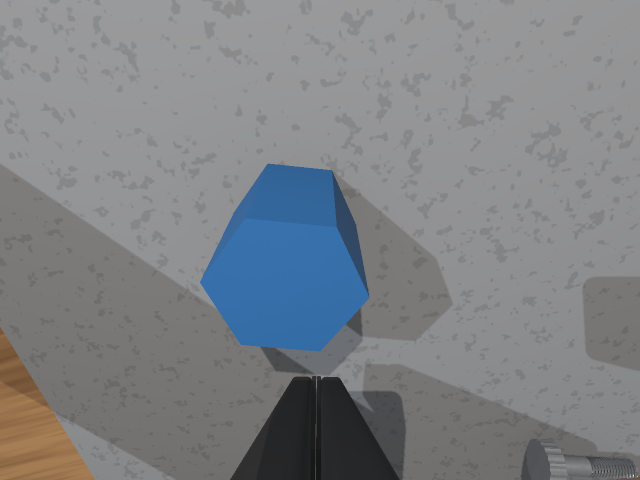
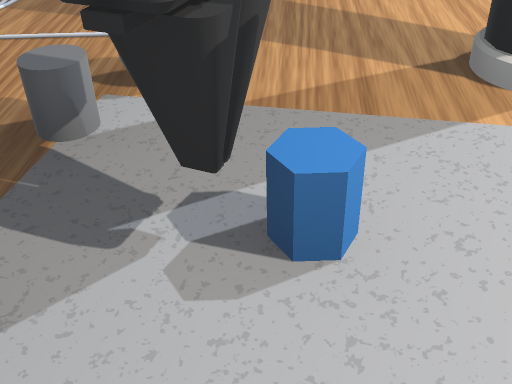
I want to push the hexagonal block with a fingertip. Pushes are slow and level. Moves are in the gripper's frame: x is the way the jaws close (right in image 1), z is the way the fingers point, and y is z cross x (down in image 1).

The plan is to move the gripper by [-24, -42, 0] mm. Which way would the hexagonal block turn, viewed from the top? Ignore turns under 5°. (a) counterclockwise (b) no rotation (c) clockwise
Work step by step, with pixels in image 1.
The push goes from [316, 395] to [230, 278].
In image 1, it goes mostly up.
The center of mass is at [291, 248]. Projected to the push's height, it's at [289, 263].
The push's line passes left of the center of mass.
Pushing up, left of the center of mass, turns it clockwise.
Answer: c
